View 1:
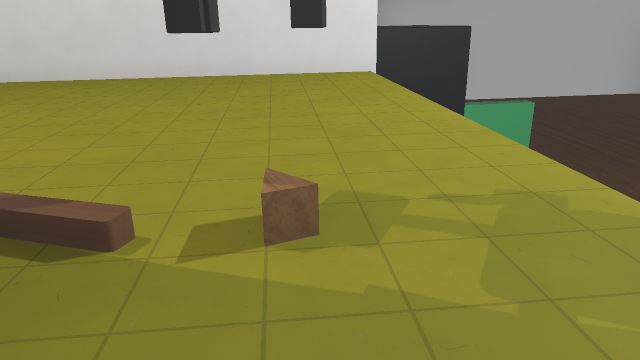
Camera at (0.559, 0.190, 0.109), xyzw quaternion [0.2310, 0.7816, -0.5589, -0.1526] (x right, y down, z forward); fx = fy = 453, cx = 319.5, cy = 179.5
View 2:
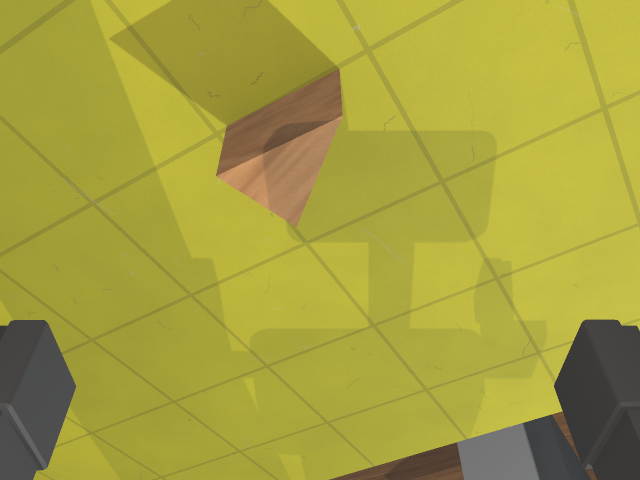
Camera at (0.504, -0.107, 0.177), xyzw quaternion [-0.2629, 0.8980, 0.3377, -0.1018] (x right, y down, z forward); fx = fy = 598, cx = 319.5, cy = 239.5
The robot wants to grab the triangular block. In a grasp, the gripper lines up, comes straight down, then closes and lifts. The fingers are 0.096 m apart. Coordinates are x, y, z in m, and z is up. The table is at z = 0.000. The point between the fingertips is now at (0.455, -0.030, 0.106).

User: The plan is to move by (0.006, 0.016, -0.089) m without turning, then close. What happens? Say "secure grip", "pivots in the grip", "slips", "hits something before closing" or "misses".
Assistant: secure grip
